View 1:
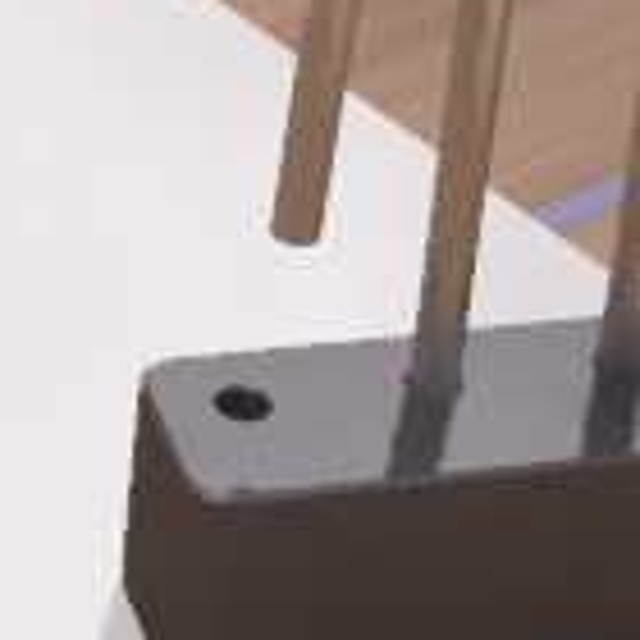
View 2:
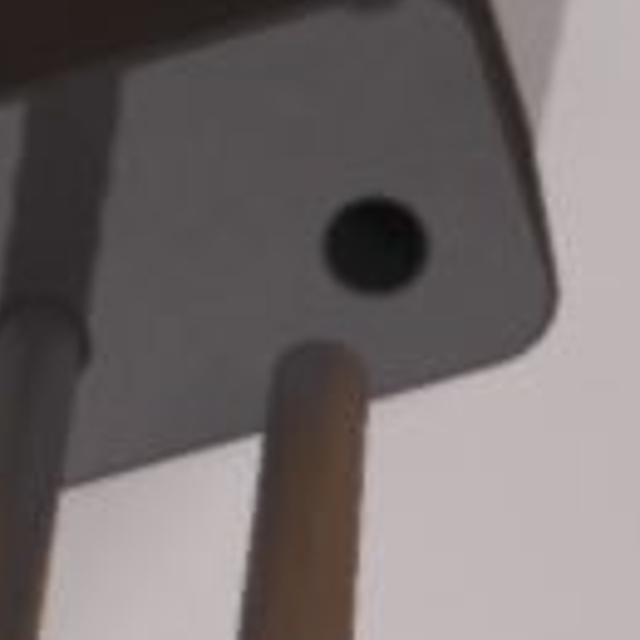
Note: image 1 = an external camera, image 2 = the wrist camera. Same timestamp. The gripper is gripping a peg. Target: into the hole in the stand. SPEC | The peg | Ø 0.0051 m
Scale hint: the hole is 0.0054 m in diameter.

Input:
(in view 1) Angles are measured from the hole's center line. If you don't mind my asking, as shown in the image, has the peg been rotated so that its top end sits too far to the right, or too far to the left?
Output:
Its top end sits 2° too far to the right.
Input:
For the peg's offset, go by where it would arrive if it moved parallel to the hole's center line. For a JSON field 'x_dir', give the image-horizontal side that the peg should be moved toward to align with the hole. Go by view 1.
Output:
left
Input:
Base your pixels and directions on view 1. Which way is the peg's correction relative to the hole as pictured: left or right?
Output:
Left
